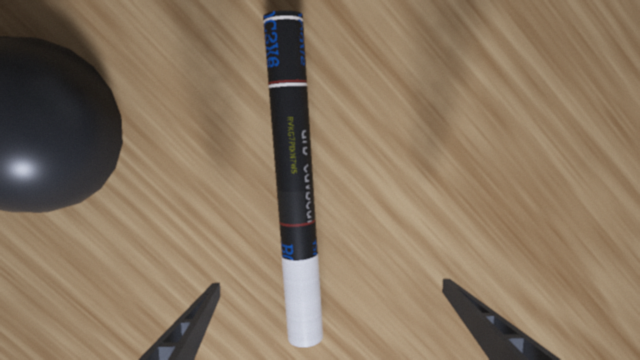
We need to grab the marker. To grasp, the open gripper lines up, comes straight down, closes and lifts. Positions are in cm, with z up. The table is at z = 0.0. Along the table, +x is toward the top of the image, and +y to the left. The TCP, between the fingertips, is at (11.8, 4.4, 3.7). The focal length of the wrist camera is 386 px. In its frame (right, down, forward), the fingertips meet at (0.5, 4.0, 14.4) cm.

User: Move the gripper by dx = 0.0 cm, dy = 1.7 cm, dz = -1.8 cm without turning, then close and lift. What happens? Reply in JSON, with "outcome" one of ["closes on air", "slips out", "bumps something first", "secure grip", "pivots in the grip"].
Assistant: {"outcome": "closes on air"}
